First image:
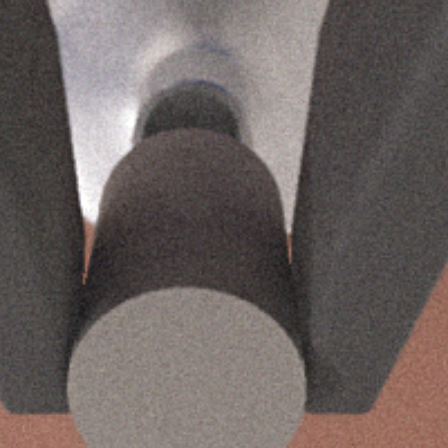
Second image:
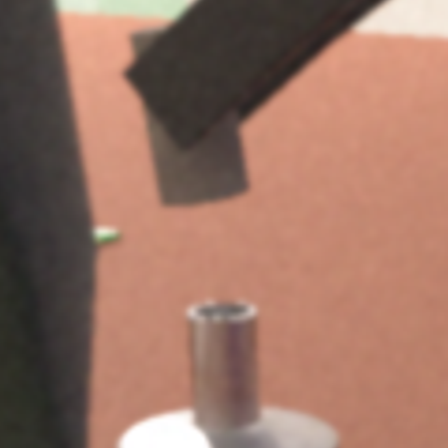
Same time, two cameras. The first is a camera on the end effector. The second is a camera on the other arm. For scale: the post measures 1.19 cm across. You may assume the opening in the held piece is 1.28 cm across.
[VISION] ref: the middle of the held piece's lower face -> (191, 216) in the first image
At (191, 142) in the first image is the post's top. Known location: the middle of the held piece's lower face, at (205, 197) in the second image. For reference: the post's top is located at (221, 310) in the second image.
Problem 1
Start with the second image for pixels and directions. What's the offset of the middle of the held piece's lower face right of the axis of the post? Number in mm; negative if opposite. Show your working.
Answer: Leading end at (205, 197), post at (221, 310)
Gap along the axis ≈ 19.1 mm
Pushed straight on, it lands at (211, 310)
Its miss has a component of 10.8 px left
Scale that way ≈ 5.86 px/mm
Offset = 10.8 / 5.86 = 1.8 mm
Answer: -1.8
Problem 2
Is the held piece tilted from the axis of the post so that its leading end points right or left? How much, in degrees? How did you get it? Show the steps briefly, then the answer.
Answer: Leading end at (205, 197)
10 mm back along its center line: (194, 136)
If it were straight, that would be at (202, 136)
The difference has a component of 7.9 px left
At about 6.06 px/mm, that's 7.9 / 6.06 = 1.3 mm
Its rear end leans asin(1.3 / 10) = 7° that way, so its leading end points right
Answer: Right, 7°
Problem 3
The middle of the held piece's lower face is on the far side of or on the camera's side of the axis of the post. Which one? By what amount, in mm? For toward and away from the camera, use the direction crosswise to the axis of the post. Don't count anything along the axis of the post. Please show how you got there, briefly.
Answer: The second image: leading end at (205, 197), post at (221, 310)
The first image: leading end at (191, 216), post at (191, 142)
Let g be the gap along the axis, d the offset away from the second image's camera, and s the offset to the right in the second image
s ≈ -1.8 mm
In the second image it looks 18.6 mm out along the axis: 0.97 g + 0.25 d = 18.6
In the first image it looks 0.5 mm across the axis (right is positive): -0.87 d - 0.48 s = 0.5
Solving: g = 19.1 mm, d = 0.4 mm
Answer: Far side, 0.4 mm
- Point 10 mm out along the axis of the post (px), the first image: (189, 167)
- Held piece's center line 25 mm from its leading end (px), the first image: (187, 371)
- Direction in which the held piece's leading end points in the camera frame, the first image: [0.01, -0.57, 0.82]
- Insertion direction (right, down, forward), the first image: [0.02, -0.45, 0.89]
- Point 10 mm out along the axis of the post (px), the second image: (219, 252)
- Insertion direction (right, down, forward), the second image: [0.03, 0.92, 0.38]
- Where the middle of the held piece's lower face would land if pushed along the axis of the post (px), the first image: (194, 162)
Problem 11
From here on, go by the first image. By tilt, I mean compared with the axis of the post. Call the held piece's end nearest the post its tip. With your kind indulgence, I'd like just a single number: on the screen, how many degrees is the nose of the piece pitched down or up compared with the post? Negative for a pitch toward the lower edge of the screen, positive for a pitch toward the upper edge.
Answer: +8°
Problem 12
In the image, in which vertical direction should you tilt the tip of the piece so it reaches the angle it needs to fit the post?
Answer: Down
